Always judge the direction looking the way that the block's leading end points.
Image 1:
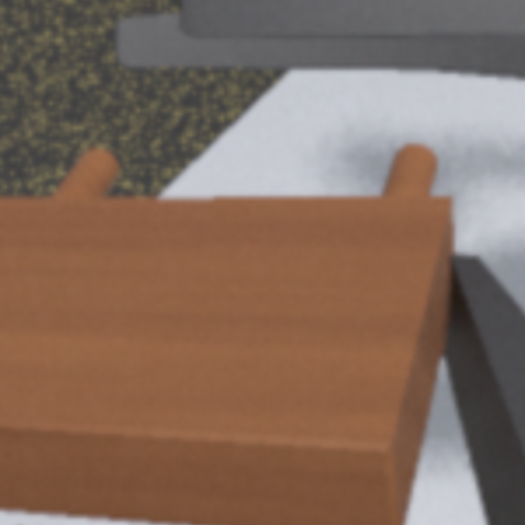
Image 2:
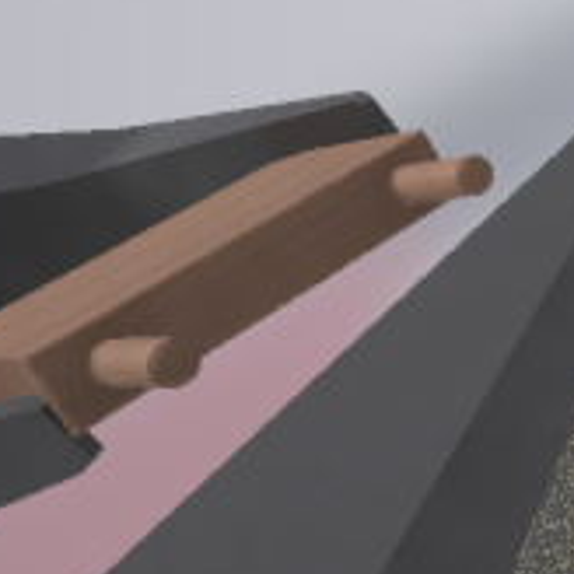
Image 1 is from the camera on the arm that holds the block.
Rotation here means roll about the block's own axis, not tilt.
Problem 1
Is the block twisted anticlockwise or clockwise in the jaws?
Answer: anticlockwise

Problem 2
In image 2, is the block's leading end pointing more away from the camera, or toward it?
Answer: toward
